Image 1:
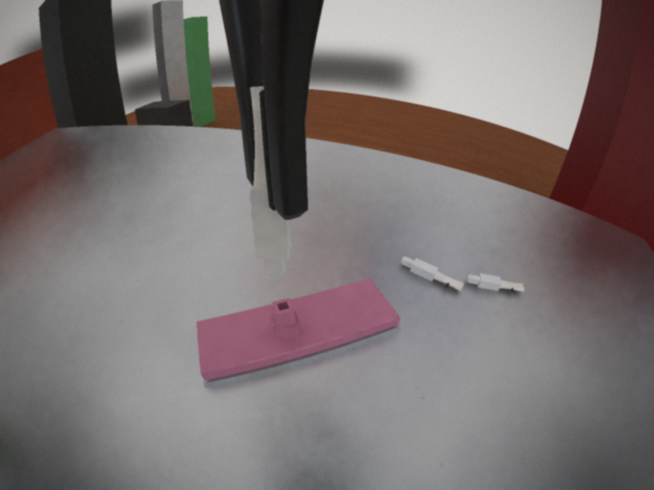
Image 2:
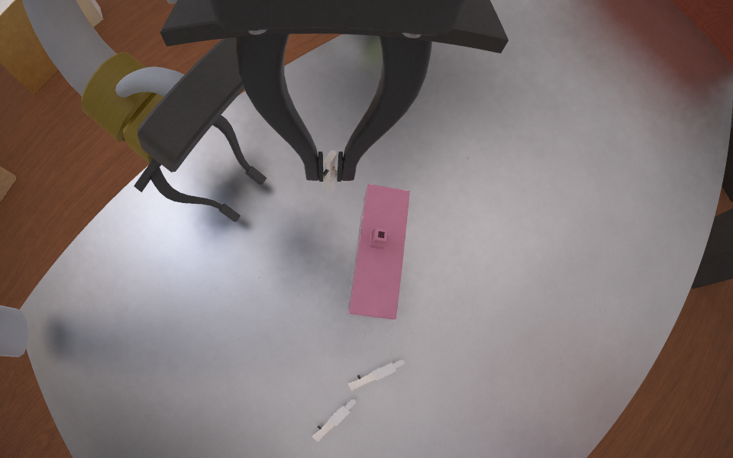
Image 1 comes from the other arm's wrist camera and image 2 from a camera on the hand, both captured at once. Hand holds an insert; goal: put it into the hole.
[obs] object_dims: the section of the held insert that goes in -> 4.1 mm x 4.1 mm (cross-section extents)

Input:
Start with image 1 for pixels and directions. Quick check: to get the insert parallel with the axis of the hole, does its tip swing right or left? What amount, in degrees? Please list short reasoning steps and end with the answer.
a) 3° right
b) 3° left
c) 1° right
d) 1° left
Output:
Tip at (275, 279)
10 mm back along its center line: (273, 245)
If it were straight, that would be at (271, 246)
The difference has a component of 2.3 px right
At about 4.29 px/mm, that's 2.3 / 4.29 = 0.5 mm
Its back end leans asin(0.5 / 10) = 3° that way, so its tip points left
So: a
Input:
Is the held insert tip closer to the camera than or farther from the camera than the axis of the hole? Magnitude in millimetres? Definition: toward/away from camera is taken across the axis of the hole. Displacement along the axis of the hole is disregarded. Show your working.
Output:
Image 1: tip at (275, 279), hole at (283, 306)
Image 2: tip at (330, 190), hole at (381, 234)
Let g be the gap along the axis, d the offset away from image 1's camera, and s the offset to the right in image 1
s ≈ -1.0 mm
In image 1 it looks 6.9 mm out along the axis: 0.7 g + 0.71 d = 6.9
In image 2 it looks -38.3 mm across the axis (right is positive): 0.97 d + 0.23 s = -38.3
Solving: g = 49.7 mm, d = -39.2 mm
So: closer, 39.2 mm
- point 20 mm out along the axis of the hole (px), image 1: (278, 272)
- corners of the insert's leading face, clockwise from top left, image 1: (271, 276), (281, 276), (280, 283), (270, 282)
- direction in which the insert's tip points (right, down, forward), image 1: [-0.04, 0.85, 0.53]
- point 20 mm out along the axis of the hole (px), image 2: (385, 226)
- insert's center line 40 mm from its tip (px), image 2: (330, 161)
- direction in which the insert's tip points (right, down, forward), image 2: [-0.11, 0.23, 0.97]
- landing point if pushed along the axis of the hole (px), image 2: (329, 217)
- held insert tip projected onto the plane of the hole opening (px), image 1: (292, 378)
